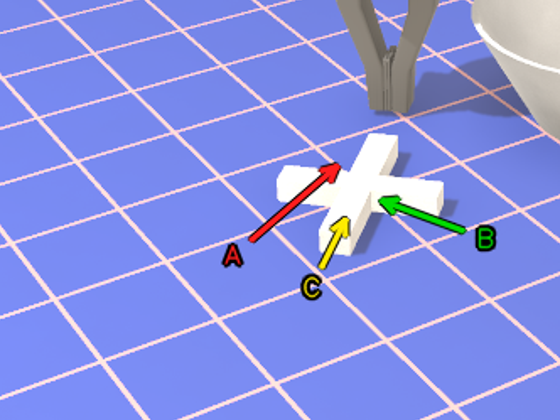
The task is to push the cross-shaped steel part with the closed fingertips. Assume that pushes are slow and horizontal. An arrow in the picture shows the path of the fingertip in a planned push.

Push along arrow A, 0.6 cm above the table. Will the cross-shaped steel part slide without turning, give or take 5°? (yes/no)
no
